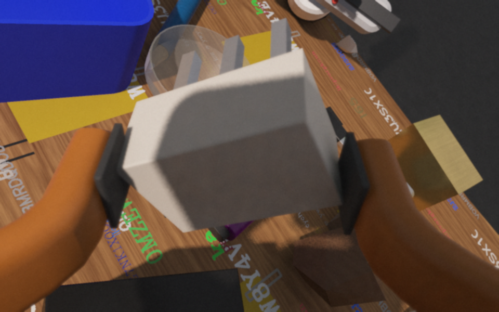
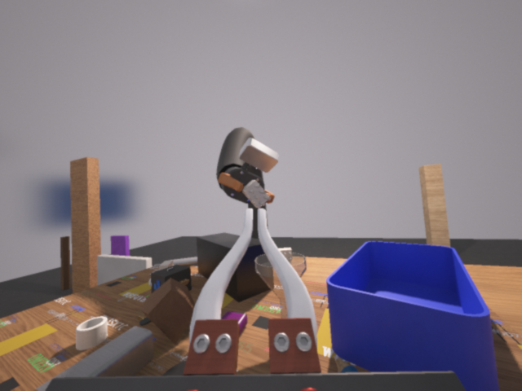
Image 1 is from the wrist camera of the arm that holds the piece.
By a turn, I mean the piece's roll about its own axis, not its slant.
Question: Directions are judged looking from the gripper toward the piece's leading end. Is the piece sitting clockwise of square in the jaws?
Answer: no
